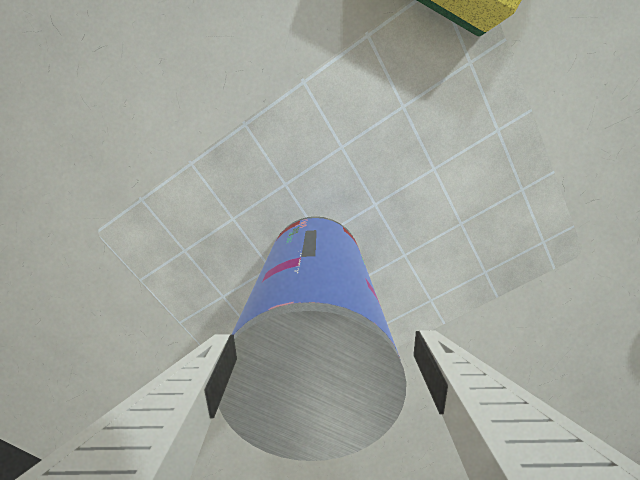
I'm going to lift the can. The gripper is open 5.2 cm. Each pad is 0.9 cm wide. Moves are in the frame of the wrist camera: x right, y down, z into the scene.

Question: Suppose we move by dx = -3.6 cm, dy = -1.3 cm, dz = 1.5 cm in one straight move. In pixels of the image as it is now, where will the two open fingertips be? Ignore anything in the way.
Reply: (144, 291) and (294, 288)

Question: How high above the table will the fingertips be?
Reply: 11.1 cm

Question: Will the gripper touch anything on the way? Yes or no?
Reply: Yes

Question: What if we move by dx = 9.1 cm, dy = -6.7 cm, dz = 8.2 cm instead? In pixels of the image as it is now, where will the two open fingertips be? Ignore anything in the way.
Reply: (433, 178) and (522, 176)

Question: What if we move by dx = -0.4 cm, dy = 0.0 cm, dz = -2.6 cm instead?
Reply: (176, 396) and (439, 391)
